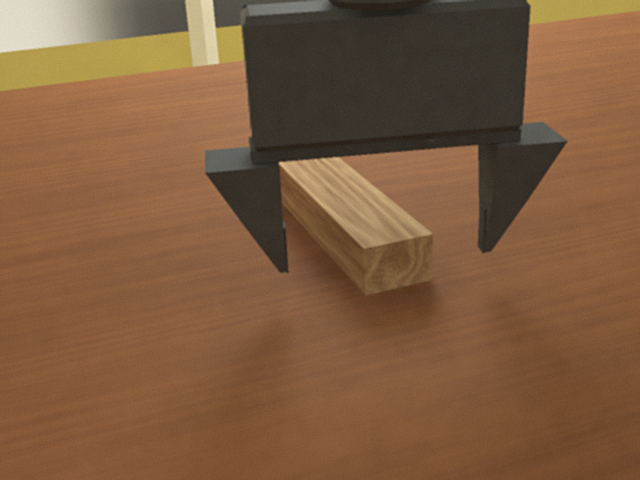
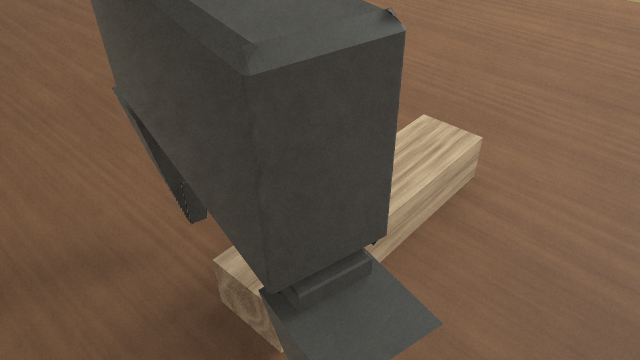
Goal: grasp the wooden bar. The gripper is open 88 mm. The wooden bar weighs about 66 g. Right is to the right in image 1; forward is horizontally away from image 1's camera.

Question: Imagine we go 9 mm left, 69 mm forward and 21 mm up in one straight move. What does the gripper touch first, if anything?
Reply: Nothing
